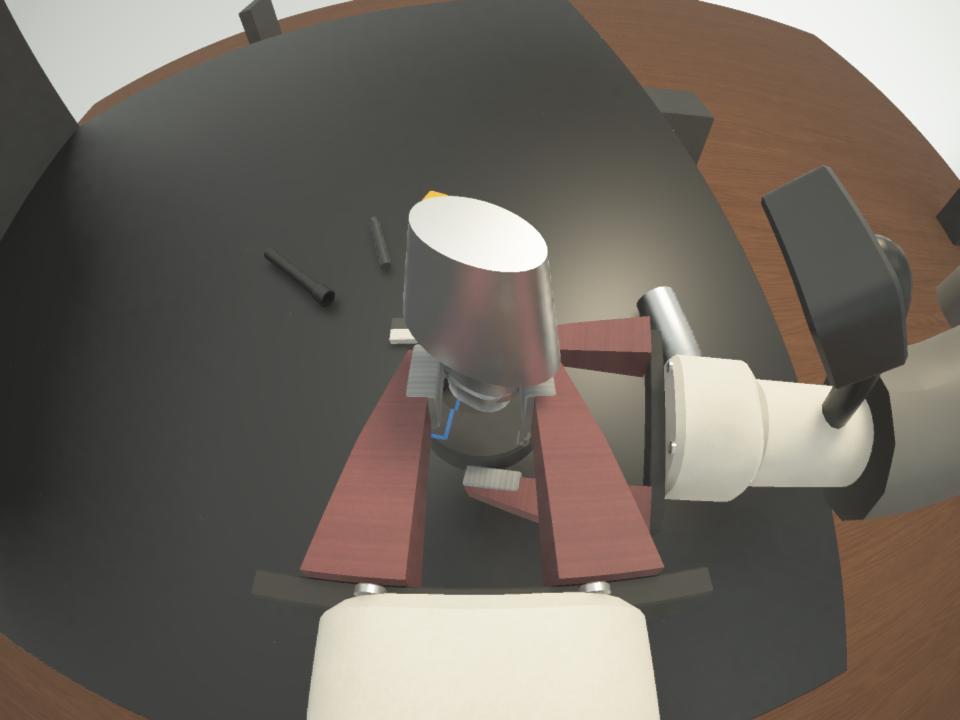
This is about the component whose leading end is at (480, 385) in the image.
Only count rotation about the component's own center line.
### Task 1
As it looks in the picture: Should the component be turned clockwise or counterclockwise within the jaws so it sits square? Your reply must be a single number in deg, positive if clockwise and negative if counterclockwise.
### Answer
-31
